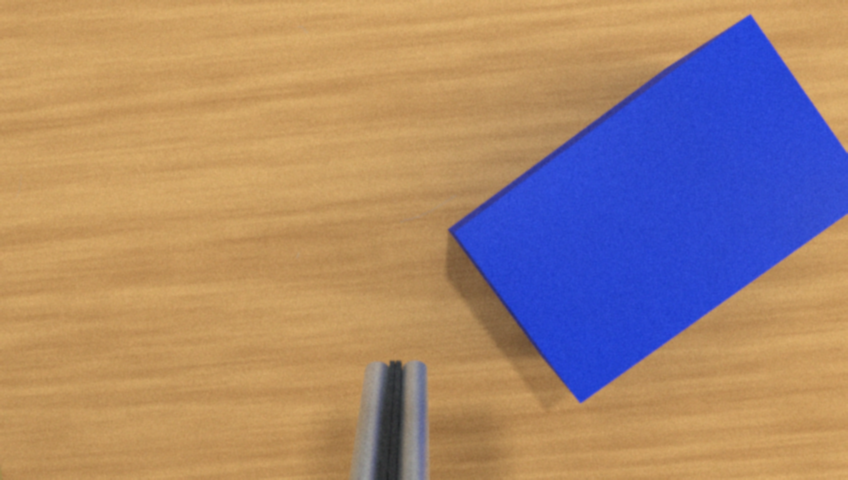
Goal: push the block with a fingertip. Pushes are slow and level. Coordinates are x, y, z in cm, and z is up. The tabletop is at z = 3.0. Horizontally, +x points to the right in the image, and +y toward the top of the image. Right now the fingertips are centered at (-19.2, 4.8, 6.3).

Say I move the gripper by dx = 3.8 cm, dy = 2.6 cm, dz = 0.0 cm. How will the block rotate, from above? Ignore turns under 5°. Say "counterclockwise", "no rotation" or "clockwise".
no rotation

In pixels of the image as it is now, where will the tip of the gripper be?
(533, 289)

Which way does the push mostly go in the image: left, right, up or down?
right

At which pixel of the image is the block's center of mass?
(629, 214)
